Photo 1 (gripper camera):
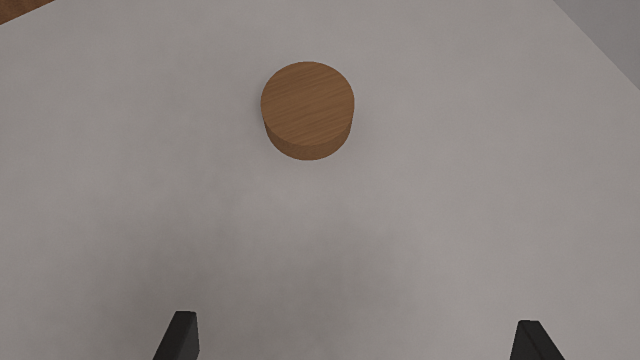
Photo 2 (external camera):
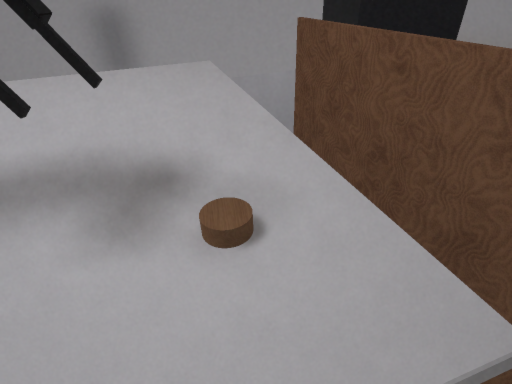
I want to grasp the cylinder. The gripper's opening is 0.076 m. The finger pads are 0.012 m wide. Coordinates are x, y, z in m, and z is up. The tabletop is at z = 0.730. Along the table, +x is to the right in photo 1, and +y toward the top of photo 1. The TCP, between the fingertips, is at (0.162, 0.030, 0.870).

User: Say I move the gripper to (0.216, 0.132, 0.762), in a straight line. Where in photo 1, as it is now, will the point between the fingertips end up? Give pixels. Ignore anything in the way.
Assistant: (432, 136)

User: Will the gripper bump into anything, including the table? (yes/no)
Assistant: no

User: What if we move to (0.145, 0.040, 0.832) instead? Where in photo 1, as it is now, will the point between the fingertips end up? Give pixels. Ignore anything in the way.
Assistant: (291, 304)

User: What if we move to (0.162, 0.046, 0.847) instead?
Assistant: (347, 278)

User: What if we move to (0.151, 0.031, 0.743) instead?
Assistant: (311, 333)

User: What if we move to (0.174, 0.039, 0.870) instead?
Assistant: (403, 296)

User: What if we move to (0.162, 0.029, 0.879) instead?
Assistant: (359, 340)

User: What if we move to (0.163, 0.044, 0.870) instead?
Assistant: (358, 278)

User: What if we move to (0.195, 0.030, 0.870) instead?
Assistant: (490, 336)
